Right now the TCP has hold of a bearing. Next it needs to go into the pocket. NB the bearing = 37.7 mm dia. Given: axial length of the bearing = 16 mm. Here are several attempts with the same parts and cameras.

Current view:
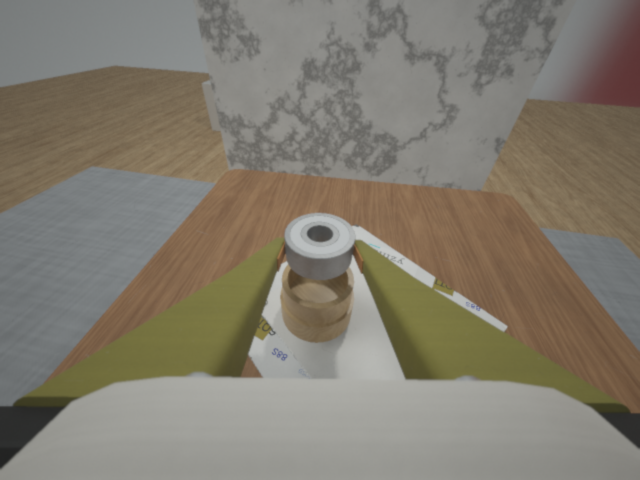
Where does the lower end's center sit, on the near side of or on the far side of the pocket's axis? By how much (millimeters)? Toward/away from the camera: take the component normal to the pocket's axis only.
0 mm

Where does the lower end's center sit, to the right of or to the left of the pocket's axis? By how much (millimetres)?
0 mm

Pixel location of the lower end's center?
(319, 254)

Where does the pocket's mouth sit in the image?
(318, 277)

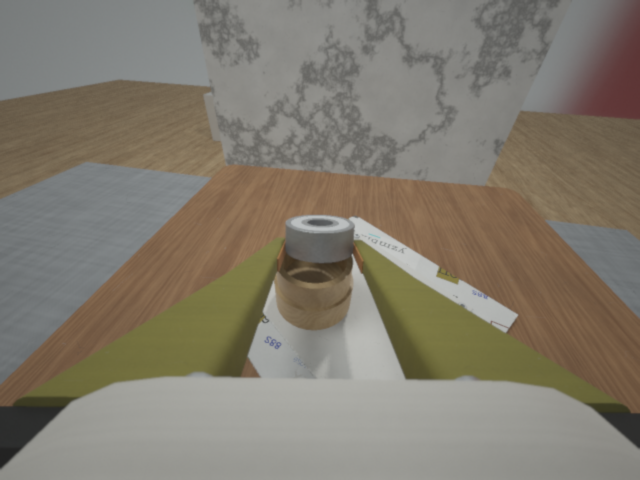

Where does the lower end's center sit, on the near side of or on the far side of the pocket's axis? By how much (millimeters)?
0 mm

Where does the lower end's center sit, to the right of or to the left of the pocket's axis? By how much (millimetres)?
right, 2 mm

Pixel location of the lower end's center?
(319, 249)

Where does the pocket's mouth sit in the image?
(314, 258)

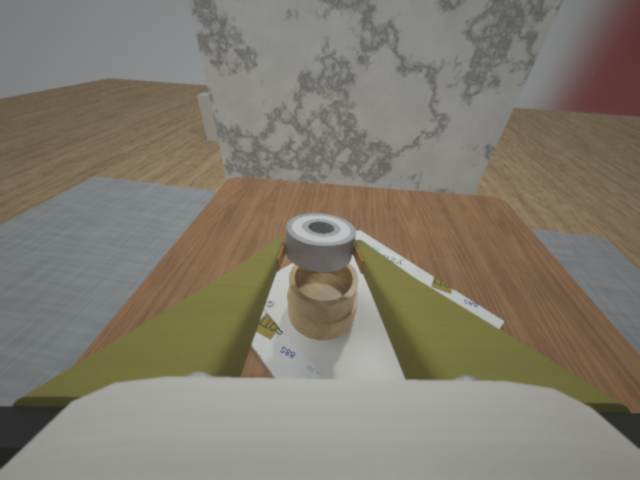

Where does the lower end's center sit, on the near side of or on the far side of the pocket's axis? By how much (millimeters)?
near side, 6 mm

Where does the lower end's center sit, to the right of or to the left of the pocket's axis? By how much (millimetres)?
left, 4 mm

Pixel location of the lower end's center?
(318, 252)

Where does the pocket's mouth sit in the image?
(323, 276)

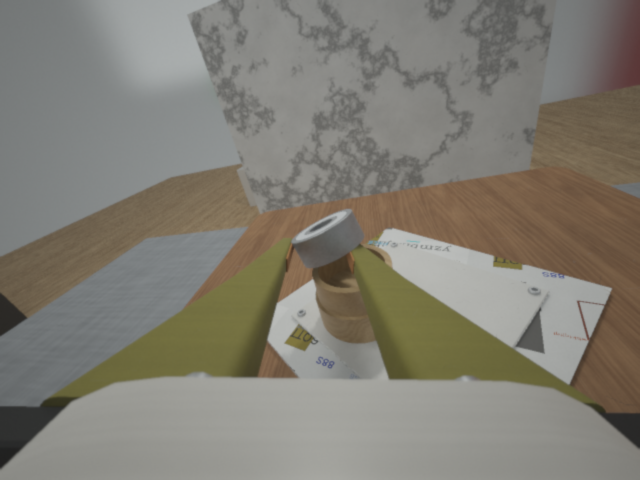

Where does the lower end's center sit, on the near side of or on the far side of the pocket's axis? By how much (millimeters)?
far side, 5 mm

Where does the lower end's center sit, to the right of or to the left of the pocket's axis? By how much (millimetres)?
left, 7 mm

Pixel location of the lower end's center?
(333, 249)

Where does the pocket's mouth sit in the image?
(350, 265)

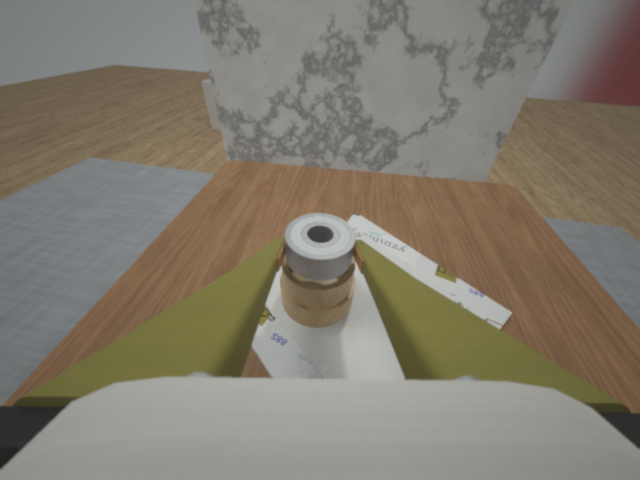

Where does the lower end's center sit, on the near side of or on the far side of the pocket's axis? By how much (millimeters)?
near side, 4 mm

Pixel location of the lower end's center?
(318, 254)

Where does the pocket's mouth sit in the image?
(318, 260)

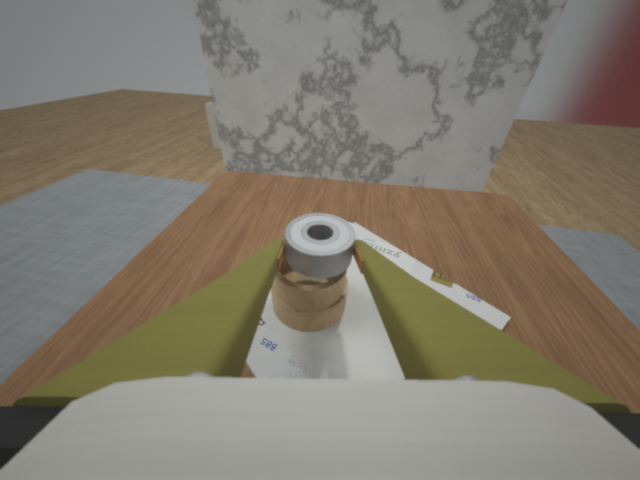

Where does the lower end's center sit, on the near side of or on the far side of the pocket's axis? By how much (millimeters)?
near side, 2 mm

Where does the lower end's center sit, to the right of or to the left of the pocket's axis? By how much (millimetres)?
right, 5 mm

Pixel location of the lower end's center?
(319, 254)

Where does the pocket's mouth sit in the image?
(309, 261)

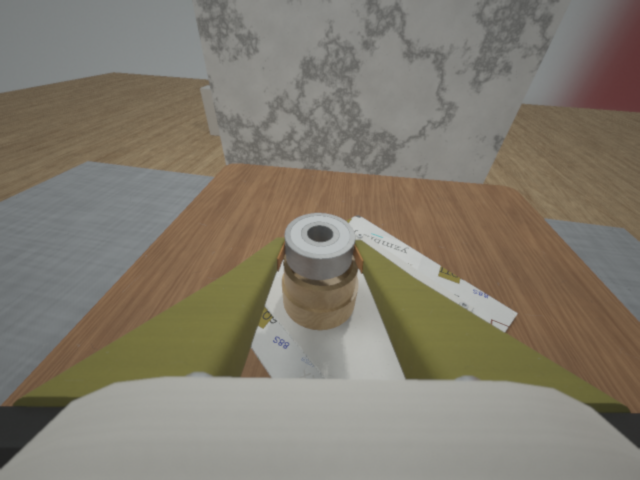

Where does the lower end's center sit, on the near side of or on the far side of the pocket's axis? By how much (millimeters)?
near side, 2 mm

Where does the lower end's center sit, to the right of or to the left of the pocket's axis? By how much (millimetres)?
left, 1 mm

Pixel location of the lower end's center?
(319, 254)

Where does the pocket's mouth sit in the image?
(321, 261)

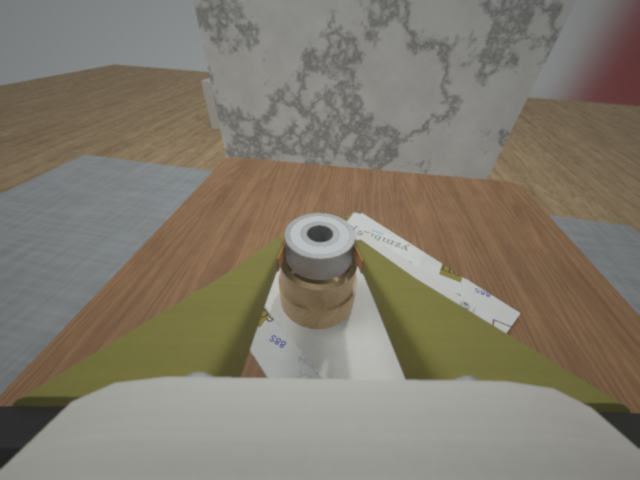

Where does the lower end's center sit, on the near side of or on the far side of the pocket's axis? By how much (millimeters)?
0 mm

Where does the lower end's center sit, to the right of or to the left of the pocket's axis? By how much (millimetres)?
0 mm

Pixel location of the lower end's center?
(319, 254)

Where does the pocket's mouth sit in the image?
(318, 258)
